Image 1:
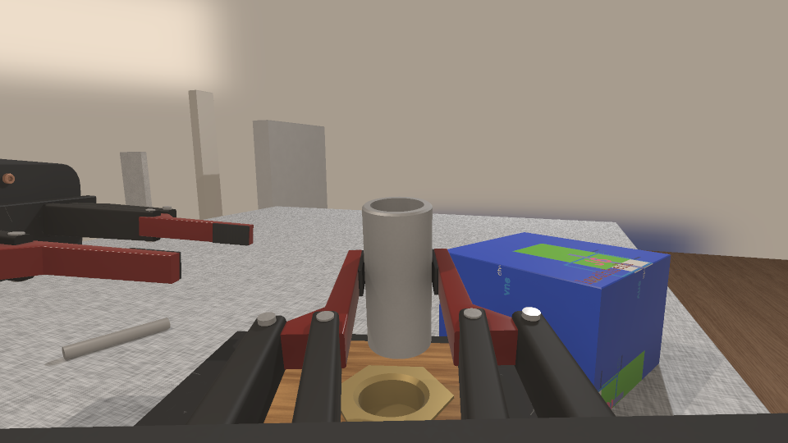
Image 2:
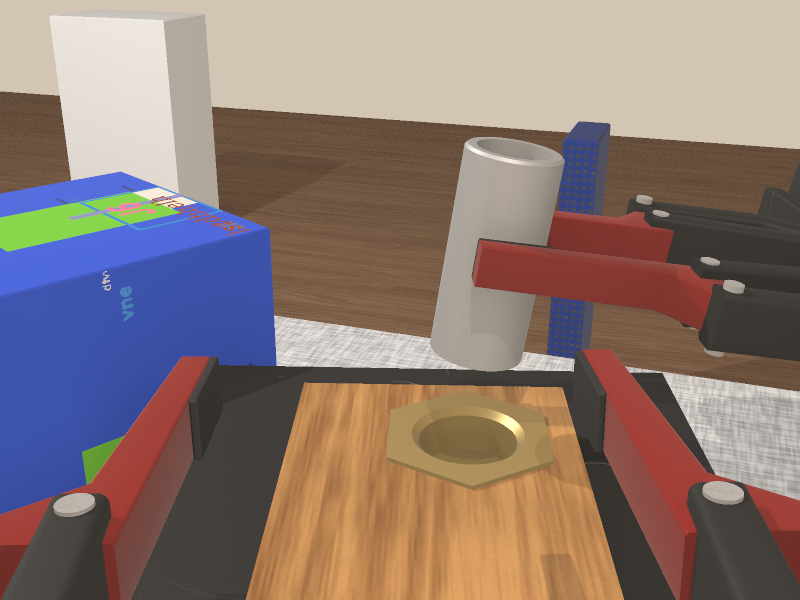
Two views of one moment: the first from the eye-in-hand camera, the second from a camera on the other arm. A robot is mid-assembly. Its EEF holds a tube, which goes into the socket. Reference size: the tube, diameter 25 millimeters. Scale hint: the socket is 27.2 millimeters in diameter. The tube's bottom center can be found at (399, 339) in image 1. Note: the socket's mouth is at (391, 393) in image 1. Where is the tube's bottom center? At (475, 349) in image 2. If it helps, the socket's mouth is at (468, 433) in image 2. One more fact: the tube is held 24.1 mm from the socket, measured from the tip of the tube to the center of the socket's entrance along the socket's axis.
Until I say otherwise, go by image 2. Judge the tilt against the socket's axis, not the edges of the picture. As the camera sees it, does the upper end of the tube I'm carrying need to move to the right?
No
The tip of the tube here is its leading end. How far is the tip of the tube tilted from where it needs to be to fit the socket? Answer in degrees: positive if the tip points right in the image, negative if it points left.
-8°
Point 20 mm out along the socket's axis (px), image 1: (391, 347)
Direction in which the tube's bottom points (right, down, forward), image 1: [0.02, 0.95, 0.30]
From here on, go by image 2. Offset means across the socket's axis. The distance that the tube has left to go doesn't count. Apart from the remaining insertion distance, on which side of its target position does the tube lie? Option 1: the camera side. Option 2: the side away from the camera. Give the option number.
2
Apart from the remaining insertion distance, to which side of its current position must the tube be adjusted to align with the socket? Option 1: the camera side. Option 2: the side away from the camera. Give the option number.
1
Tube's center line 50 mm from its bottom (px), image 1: (397, 218)
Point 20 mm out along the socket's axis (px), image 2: (470, 368)
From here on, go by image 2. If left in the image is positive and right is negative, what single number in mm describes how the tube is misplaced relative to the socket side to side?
-1.1 mm
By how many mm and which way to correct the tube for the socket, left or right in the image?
1.1 mm left
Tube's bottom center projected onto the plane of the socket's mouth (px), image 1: (399, 395)
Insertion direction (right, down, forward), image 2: [-0.01, 0.92, 0.38]
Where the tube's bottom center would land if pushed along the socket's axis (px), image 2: (472, 427)
